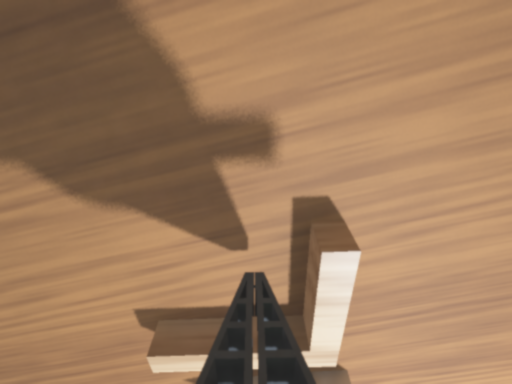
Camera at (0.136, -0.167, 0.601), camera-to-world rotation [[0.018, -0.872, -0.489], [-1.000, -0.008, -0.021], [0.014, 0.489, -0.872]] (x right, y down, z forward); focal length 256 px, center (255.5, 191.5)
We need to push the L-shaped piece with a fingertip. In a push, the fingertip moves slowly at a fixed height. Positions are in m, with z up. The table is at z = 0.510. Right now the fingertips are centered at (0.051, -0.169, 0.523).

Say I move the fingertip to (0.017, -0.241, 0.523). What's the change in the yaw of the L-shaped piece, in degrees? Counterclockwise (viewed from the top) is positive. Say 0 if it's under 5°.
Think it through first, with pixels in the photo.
The push goes from (254, 278) to (398, 326).
In the photo, it goes mostly right.
The center of mass is at (274, 323). Projected to the push's height, it's at (274, 330).
The push's line passes above the center of mass.
Pushing right, above the center of mass, turns it clockwise.
Answer: -43
